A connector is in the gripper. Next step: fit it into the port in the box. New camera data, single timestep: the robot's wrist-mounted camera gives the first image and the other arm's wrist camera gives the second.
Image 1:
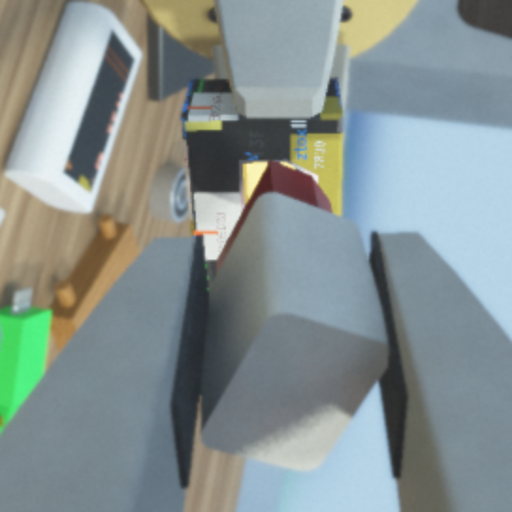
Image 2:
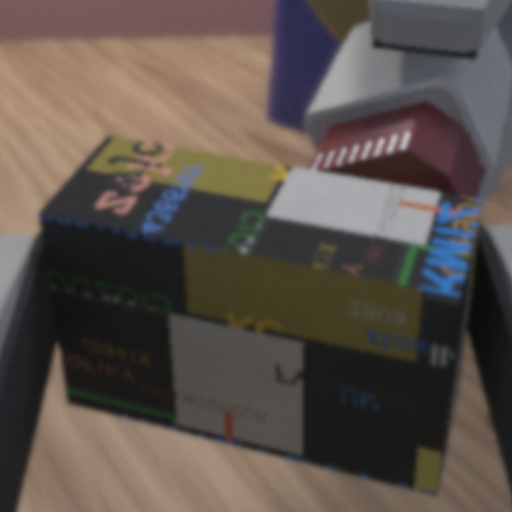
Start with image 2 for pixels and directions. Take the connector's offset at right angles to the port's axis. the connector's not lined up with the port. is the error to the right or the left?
to the right
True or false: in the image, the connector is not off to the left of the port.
True
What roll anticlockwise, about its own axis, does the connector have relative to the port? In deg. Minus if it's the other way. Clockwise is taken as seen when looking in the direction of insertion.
-26
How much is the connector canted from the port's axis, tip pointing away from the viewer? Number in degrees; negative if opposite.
4
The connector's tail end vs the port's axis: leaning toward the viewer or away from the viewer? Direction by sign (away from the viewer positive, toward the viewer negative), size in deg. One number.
-4
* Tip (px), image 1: (276, 222)
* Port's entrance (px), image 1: (279, 213)
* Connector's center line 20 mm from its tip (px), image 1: (285, 304)
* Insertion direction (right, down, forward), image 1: [-0.06, -0.45, 0.89]
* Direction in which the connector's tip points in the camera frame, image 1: [-0.13, -0.45, 0.89]
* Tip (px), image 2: (376, 201)
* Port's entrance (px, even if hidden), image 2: (305, 246)
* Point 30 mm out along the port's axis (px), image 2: (366, 116)
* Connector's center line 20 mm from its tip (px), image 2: (409, 112)
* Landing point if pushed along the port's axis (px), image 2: (354, 258)
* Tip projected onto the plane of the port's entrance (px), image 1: (276, 185)
